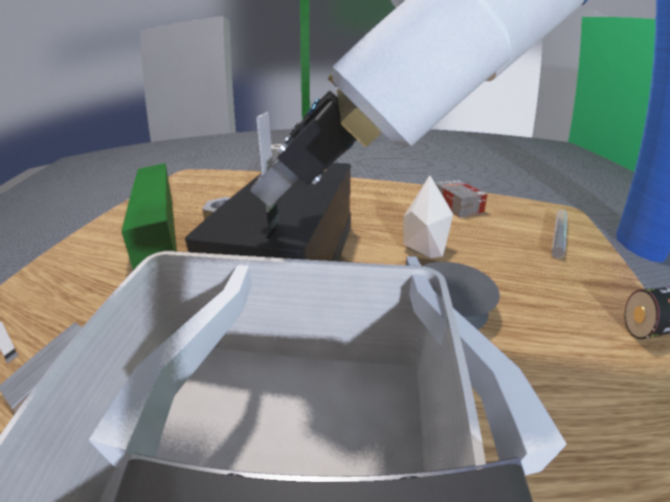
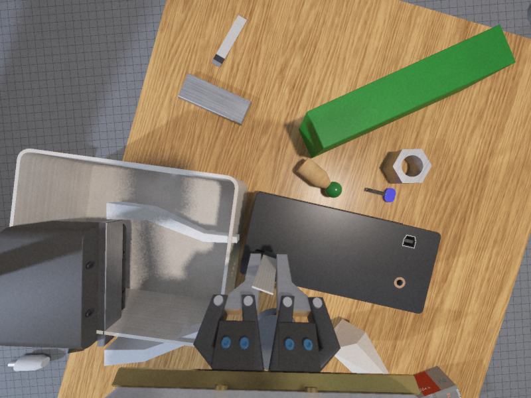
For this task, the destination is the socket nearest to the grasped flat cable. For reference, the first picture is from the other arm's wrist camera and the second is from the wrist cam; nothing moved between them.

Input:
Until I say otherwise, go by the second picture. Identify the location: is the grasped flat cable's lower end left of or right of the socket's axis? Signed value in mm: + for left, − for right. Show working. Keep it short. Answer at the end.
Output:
Leading end at (271, 253), socket at (262, 251)
Gap along the axis ≈ 1.0 mm
Pushed straight in, it lands at (271, 252)
Its miss has a component of 8.7 px right
Scale that way ≈ 1.35 px/mm
Offset = 8.7 / 1.35 = 6.4 mm
Final answer: -6.4
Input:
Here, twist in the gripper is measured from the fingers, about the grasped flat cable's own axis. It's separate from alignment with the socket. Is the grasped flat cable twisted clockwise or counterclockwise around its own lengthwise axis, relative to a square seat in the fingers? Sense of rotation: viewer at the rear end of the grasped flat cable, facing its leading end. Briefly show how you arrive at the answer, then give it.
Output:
Across its leading end, its midline runs from (264, 250) to (277, 255)
Square in the fingers, that would run from (264, 252) to (277, 253)
So it's rolled about 16° clockwise
Final answer: clockwise
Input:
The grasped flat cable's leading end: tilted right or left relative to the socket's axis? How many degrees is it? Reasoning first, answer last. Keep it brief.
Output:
Leading end at (271, 253)
50 mm back along its center line: (263, 284)
If it were straight, that would be at (272, 286)
The difference has a component of 8.2 px left
At about 2.1 px/mm, that's 8.2 / 2.1 = 3.9 mm
Its rear end leans asin(3.9 / 50) = 4° that way, so its leading end points right
Final answer: 4 degrees right
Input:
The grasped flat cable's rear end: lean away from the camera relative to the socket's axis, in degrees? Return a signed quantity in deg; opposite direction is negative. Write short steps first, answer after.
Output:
If it were straight, the grasped flat cable would be seen about 18° from end-on
It's seen about 17° from end-on
Its rear end leans 18 - 17 = 1° toward the camera, so its leading end points away from the camera
Final answer: -1
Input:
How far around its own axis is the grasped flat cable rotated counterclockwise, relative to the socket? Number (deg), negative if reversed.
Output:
-5
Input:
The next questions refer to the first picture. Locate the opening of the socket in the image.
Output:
(270, 233)
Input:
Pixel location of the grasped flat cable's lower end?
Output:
(273, 225)
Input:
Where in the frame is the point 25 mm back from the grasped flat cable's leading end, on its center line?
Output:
(268, 178)
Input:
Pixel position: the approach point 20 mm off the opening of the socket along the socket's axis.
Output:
(267, 194)
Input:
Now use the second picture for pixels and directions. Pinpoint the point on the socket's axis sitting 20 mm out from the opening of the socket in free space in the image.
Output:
(261, 261)
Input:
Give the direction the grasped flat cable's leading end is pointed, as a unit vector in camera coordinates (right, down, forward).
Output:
[0.08, -0.01, 1.00]
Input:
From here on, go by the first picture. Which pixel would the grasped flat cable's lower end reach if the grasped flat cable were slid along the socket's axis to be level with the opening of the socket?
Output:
(274, 227)
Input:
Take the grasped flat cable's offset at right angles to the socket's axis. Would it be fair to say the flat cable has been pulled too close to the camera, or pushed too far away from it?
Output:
pushed
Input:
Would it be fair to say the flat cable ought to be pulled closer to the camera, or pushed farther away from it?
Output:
pulled
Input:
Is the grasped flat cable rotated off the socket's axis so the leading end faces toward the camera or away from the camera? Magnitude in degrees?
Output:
4 degrees away
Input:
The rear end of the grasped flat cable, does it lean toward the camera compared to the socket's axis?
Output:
yes
